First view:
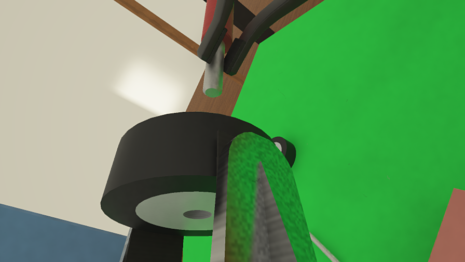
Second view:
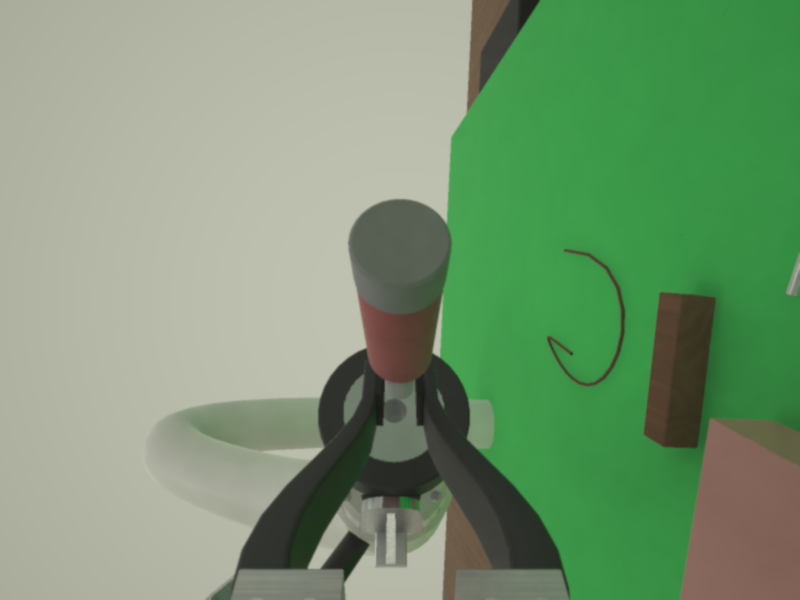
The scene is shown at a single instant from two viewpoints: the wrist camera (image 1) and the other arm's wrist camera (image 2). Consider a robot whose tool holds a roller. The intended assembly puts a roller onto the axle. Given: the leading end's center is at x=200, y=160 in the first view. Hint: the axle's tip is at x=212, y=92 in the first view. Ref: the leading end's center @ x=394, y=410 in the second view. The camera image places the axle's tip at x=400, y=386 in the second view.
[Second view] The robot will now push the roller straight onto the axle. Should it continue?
Not yet. Swing the roller's rear end 6° up in the image, pivoting on its leading end. Move the roller 2.1 mm right. Then slide it straight on.
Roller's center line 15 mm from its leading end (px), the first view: x=198, y=200
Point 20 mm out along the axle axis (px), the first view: x=208, y=131
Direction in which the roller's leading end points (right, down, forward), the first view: [-0.03, -0.80, 0.60]
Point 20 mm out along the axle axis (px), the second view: x=400, y=402
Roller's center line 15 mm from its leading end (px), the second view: x=393, y=423
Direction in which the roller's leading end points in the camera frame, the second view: [0.01, -0.50, -0.86]
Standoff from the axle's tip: 33.5 mm
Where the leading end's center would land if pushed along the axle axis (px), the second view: x=393, y=386
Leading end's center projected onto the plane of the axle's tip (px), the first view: x=208, y=91
